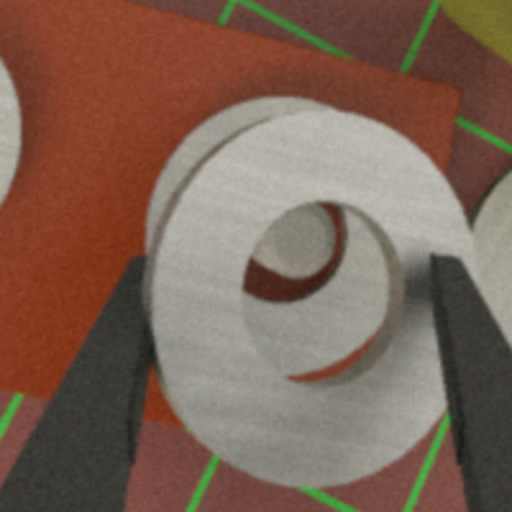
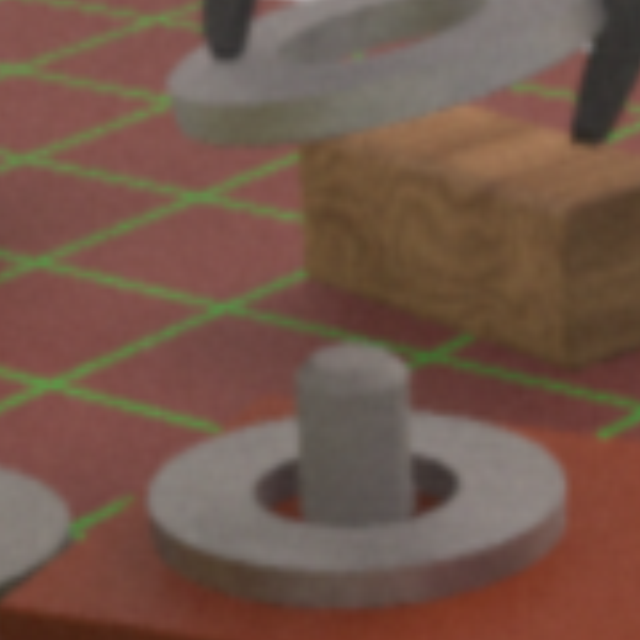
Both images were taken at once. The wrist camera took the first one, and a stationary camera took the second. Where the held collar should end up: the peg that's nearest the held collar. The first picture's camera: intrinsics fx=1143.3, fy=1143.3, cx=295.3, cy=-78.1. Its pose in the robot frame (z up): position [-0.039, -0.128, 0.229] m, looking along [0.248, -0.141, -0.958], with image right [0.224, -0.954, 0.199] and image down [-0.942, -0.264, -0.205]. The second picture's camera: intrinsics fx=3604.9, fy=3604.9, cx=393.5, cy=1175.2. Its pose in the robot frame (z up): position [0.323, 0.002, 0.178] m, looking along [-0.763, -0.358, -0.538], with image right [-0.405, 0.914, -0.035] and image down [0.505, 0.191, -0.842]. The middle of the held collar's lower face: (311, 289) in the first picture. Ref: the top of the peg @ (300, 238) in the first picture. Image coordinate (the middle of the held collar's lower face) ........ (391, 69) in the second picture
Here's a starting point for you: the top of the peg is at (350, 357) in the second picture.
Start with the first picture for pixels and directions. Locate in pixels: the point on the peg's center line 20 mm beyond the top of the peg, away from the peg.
(326, 246)
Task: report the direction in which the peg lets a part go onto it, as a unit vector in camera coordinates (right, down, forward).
[-0.20, 0.20, 0.96]
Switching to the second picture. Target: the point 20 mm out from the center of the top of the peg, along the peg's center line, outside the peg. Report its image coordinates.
(343, 186)
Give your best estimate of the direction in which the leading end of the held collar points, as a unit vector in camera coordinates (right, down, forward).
[0.24, 0.84, 0.49]
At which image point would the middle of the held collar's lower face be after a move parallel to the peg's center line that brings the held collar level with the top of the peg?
(400, 344)
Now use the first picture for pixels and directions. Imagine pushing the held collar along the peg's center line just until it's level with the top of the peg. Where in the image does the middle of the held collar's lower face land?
(270, 269)
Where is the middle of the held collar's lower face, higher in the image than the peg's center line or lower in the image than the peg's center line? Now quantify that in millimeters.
5.0 mm lower
